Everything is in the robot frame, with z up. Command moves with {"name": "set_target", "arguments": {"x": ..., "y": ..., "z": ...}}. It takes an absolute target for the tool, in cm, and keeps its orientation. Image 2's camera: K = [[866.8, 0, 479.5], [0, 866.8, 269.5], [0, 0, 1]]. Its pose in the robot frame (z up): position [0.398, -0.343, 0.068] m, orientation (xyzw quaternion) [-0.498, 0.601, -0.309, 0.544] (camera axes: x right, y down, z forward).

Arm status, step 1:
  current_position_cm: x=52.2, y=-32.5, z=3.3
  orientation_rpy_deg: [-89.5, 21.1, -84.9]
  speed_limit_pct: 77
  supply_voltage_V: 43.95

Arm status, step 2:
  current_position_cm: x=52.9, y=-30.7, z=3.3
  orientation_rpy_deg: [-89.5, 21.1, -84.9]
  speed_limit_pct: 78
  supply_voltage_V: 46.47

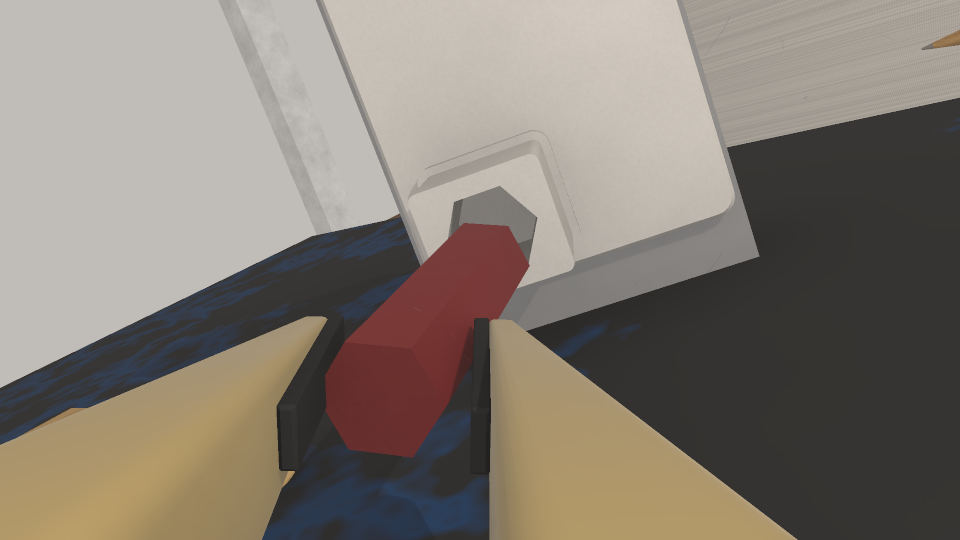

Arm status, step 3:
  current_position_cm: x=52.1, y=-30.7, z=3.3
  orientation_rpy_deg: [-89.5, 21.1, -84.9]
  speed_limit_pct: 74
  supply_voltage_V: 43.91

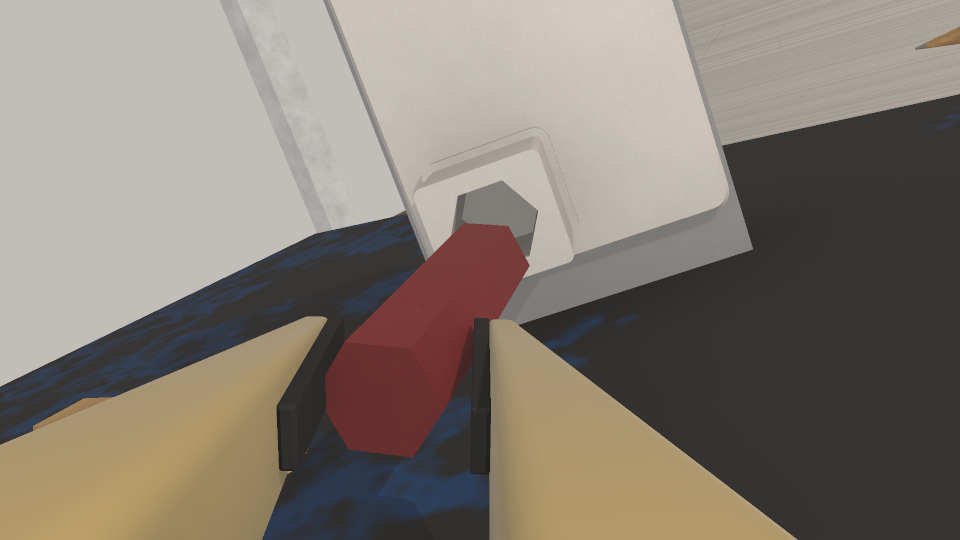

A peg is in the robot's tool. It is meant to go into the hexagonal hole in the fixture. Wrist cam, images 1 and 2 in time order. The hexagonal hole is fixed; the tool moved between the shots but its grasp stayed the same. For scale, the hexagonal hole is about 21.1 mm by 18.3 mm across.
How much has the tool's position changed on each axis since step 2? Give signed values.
x=-0.8, y=0.0, z=0.0

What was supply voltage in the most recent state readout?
43.91 V
